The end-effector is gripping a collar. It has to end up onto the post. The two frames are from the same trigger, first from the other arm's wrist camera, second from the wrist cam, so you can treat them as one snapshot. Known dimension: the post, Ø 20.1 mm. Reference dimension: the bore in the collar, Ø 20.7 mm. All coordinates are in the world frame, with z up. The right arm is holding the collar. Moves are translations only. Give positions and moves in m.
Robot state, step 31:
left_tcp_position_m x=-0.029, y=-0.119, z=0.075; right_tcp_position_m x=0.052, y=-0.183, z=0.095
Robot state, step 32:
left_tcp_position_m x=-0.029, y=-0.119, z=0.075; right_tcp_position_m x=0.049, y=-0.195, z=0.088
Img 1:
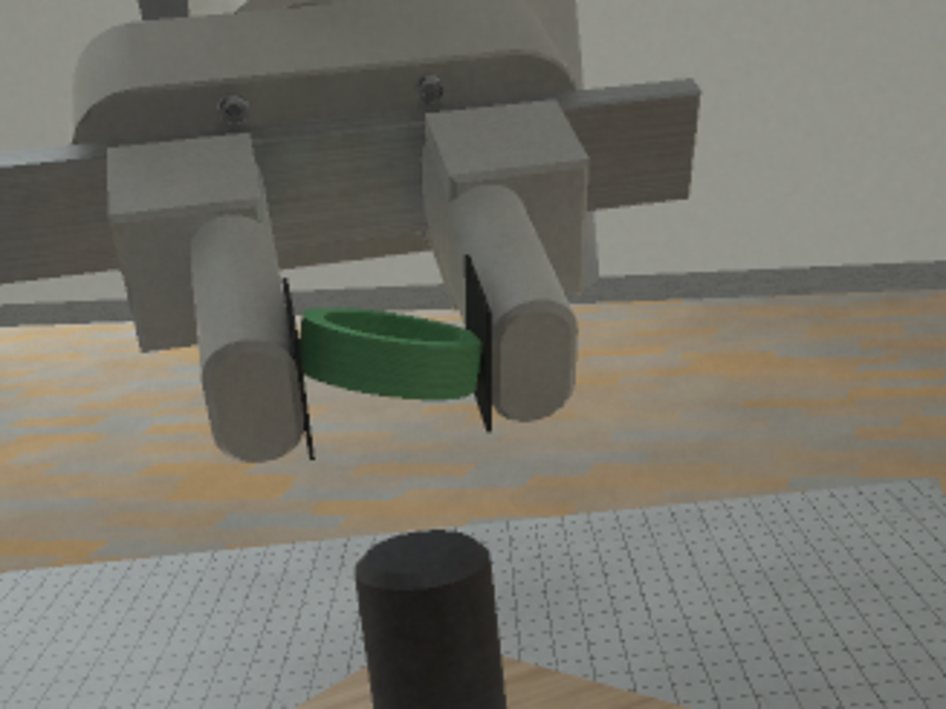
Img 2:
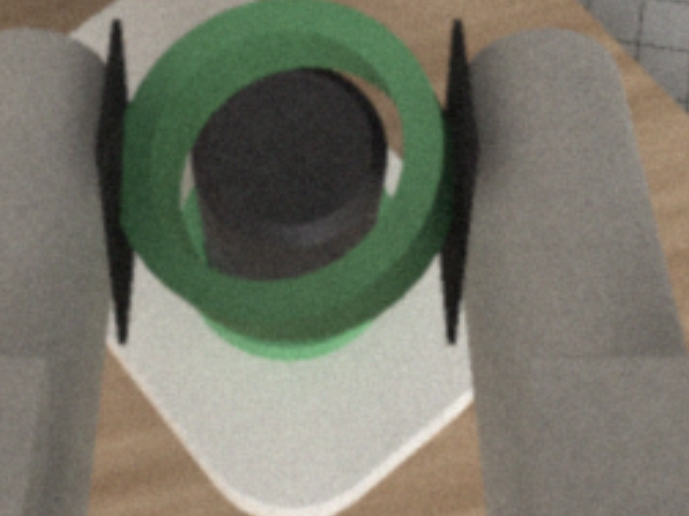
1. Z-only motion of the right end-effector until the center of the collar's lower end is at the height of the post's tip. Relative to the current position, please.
x=0.000, y=0.000, z=-0.024

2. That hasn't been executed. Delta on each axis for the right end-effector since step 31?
x=-0.003, y=-0.012, z=-0.007

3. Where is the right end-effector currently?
x=0.049, y=-0.195, z=0.088
